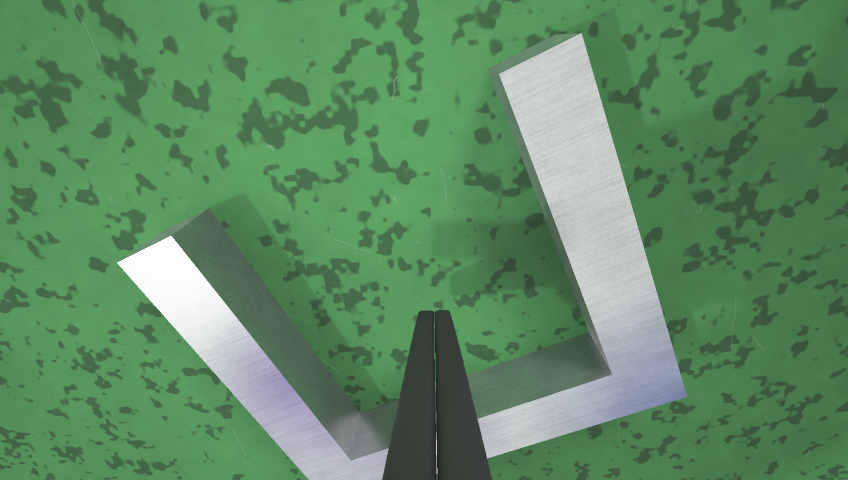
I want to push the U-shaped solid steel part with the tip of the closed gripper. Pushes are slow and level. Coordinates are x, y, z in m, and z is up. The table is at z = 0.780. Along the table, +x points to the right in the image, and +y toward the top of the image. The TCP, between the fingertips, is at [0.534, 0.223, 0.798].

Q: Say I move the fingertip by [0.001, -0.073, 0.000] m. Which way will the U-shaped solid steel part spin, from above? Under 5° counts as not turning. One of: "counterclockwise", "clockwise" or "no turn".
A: no turn
